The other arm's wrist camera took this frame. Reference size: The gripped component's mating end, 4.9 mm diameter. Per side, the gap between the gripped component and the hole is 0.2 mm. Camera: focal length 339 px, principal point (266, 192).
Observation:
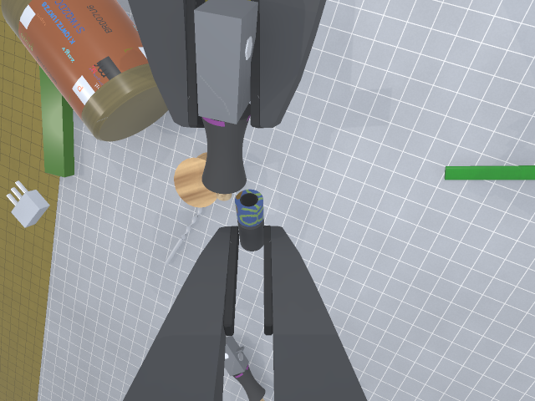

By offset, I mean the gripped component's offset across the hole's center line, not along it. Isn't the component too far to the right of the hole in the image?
No
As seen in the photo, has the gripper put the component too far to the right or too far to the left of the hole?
It has put it too far to the left.
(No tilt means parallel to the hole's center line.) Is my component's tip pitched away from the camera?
No.
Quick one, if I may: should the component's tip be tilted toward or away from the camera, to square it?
Away
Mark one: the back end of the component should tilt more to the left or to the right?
left
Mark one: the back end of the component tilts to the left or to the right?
right
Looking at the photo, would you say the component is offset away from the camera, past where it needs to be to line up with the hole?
Yes
